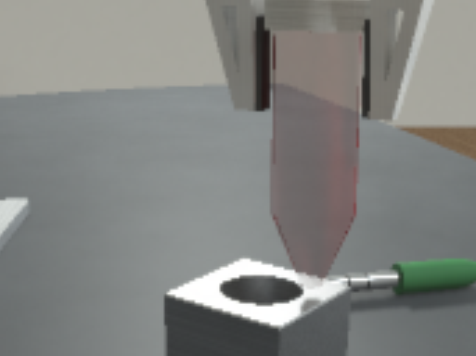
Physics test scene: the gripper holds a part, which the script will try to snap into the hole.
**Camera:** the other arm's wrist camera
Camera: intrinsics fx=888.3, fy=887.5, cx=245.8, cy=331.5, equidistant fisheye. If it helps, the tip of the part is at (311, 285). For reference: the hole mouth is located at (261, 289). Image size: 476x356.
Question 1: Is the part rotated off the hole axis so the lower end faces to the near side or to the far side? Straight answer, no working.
Near side
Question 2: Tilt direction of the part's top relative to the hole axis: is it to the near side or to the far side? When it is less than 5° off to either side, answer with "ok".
ok
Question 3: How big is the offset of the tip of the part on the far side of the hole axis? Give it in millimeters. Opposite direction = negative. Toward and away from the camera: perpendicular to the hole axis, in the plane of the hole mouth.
-2.1
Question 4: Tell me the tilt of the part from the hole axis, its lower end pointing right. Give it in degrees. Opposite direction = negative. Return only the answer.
1
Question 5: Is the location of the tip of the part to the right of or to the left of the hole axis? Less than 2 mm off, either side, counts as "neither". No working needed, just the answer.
Right
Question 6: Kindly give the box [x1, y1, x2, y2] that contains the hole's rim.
[218, 274, 304, 305]
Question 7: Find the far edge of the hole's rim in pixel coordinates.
(262, 274)
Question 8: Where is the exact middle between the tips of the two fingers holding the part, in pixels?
(314, 113)
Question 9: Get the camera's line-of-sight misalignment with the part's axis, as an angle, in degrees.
72°
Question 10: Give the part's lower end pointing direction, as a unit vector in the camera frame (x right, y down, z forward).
[-0.01, 0.93, 0.36]
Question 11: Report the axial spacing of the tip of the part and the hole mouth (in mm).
2.2 mm
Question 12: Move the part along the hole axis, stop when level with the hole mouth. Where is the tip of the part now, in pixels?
(310, 294)
